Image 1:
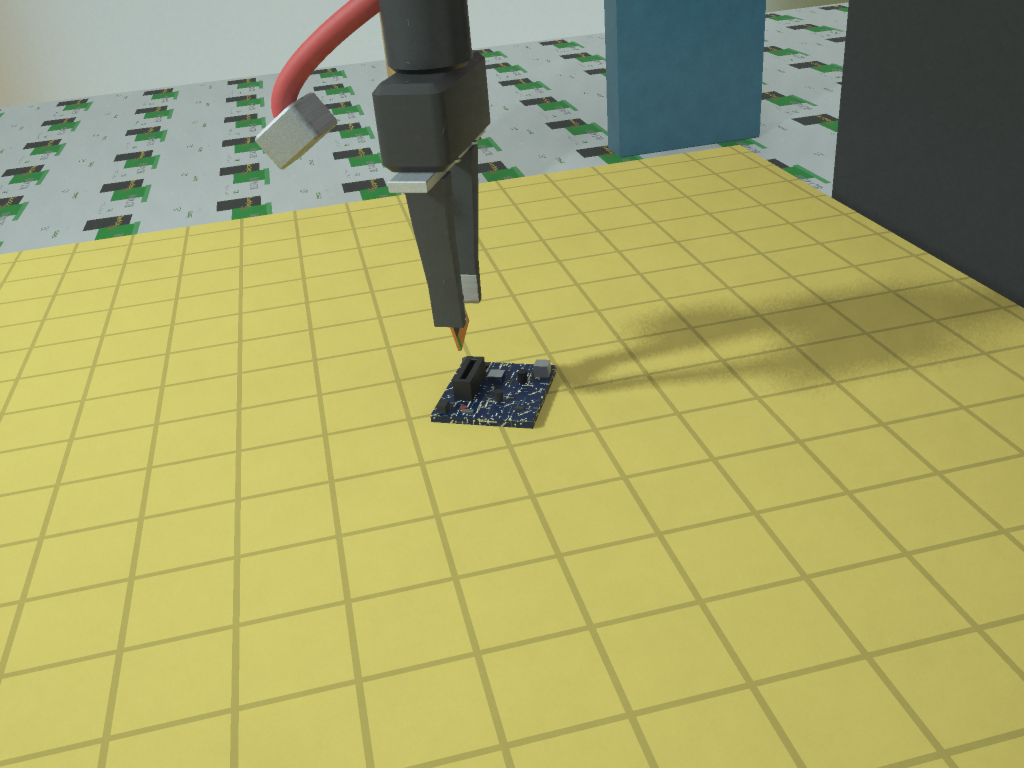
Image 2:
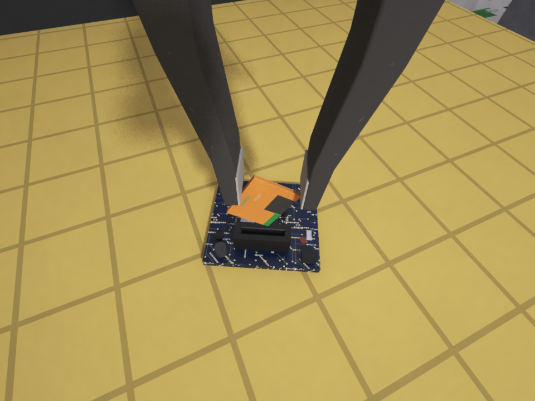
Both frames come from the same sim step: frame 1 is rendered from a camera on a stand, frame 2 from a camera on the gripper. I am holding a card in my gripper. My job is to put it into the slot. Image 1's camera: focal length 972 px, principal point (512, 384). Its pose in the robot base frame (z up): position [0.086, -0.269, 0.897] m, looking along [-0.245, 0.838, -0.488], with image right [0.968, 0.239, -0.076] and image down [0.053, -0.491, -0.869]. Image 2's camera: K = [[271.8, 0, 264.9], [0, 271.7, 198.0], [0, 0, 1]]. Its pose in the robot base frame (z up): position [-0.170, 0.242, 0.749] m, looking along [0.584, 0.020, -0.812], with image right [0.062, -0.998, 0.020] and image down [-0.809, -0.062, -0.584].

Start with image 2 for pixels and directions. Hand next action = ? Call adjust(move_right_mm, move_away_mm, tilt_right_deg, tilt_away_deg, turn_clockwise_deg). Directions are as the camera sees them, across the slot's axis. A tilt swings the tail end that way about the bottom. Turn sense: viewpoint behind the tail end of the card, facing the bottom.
adjust(8.0, 2.5, -27, 2, 0)
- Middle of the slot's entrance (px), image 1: (468, 368)
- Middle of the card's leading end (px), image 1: (463, 335)
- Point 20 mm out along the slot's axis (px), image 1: (465, 340)
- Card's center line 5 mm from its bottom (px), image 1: (462, 331)
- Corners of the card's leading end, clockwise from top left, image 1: (466, 320), (469, 320), (461, 351), (458, 351)
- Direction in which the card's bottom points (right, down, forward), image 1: [0.17, 0.55, 0.82]
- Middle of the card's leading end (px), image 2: (247, 218)
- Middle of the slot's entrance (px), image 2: (262, 231)
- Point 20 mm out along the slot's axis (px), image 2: (262, 213)
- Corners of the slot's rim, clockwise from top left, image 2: (241, 227), (284, 230), (284, 235), (240, 232)
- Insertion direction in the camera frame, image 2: [-0.02, 0.58, 0.81]
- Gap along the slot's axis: 19.3 mm
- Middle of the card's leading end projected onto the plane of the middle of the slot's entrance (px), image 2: (248, 235)
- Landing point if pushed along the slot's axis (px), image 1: (466, 362)
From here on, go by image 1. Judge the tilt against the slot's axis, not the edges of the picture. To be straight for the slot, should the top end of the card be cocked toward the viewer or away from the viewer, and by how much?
Away from the viewer, 25.8°
